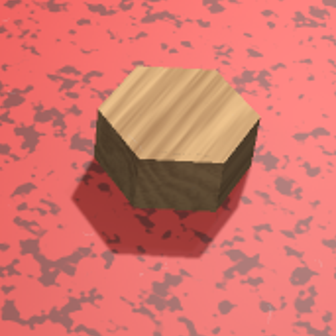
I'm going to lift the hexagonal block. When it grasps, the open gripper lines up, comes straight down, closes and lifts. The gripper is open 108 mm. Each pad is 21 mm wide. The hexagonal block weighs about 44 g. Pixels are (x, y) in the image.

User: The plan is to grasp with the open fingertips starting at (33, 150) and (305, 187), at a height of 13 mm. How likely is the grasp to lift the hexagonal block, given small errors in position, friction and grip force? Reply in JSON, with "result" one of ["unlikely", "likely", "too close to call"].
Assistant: {"result": "too close to call"}
